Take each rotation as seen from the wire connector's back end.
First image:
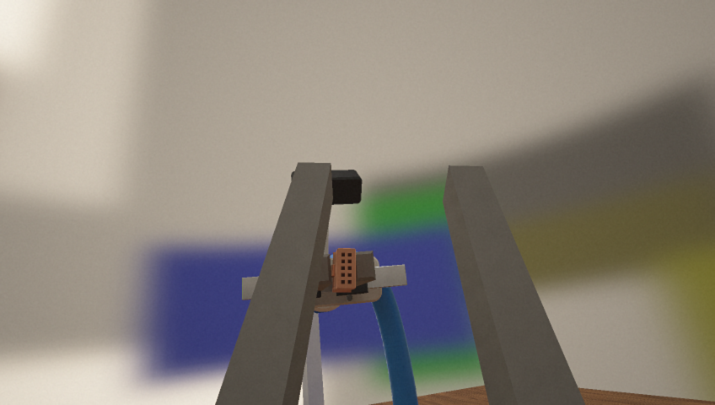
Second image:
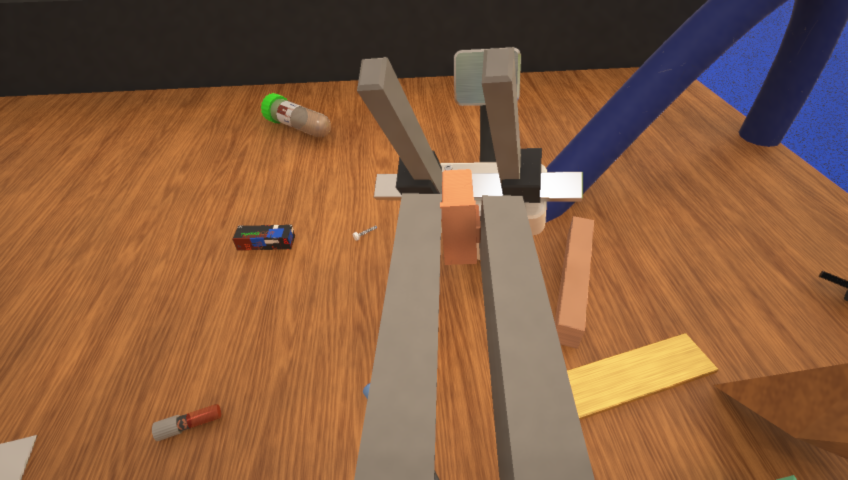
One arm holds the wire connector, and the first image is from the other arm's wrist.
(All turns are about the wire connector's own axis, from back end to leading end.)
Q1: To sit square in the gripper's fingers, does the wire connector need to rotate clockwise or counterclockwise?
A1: clockwise
